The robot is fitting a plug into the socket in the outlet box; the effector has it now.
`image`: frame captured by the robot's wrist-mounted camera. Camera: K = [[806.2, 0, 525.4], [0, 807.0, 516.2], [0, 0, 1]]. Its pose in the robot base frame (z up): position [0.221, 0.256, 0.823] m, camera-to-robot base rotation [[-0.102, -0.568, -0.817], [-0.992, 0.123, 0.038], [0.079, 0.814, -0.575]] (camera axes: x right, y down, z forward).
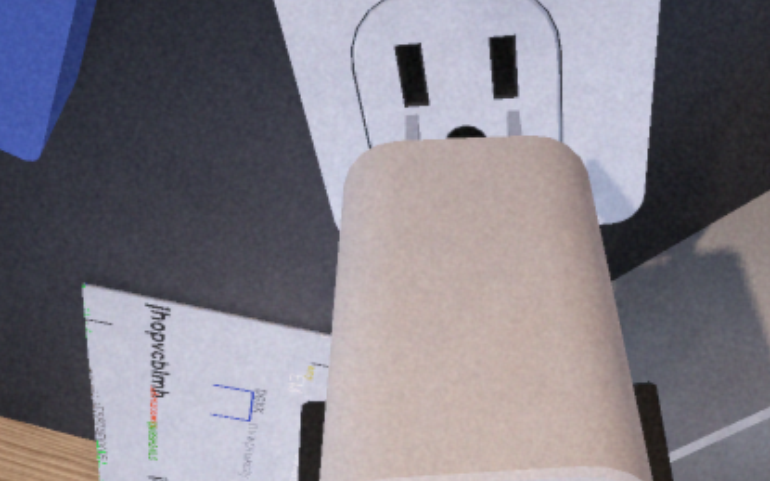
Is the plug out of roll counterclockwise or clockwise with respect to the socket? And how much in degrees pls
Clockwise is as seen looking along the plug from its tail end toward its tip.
clockwise, 3°
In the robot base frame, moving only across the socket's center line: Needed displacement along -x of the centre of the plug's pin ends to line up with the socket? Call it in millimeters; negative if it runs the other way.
-1.1
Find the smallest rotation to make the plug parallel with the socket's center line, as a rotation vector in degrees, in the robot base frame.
[0, 1, 0]
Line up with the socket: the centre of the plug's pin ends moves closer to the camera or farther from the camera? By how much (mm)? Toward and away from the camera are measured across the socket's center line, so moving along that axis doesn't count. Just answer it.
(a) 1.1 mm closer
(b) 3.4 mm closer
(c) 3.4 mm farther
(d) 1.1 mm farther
a
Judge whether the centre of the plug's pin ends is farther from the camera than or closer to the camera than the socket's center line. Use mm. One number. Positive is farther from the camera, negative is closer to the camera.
+1.1
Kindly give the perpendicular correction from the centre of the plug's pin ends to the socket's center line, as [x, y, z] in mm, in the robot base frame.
[1.1, -0.1, 0.0]
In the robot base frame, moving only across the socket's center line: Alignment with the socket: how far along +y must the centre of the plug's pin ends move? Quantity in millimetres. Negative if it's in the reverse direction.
-0.1
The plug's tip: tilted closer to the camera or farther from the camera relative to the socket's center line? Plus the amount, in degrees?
closer, 1°
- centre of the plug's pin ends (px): x=466, y=171
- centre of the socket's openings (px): x=462, y=108
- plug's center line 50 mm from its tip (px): x=485, y=464
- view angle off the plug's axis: 32°
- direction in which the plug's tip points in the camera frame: [-0.08, -0.82, 0.56]
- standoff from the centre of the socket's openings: 14.0 mm
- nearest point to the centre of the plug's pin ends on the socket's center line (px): x=465, y=164
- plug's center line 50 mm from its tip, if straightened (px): x=484, y=459
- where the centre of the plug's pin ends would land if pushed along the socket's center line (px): x=462, y=116
